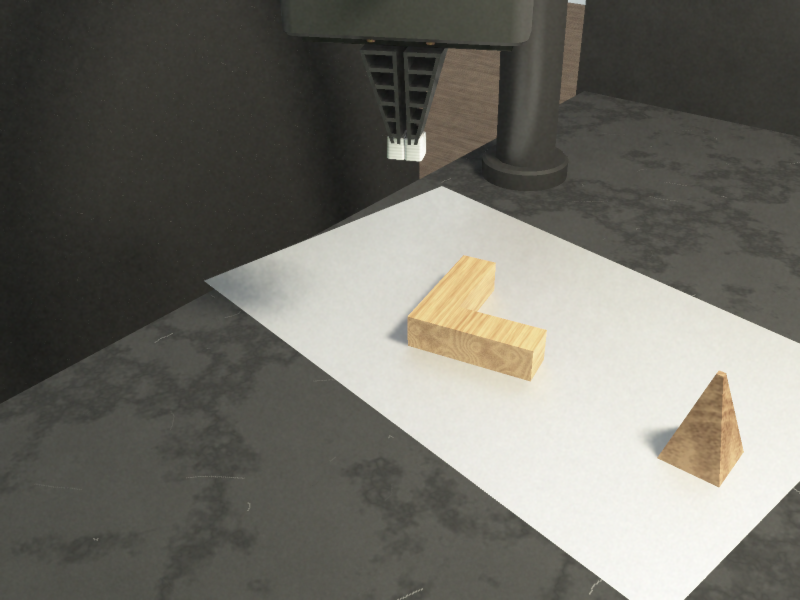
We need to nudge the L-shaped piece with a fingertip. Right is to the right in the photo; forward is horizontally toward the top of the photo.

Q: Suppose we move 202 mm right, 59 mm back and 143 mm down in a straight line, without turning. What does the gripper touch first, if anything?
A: Nothing
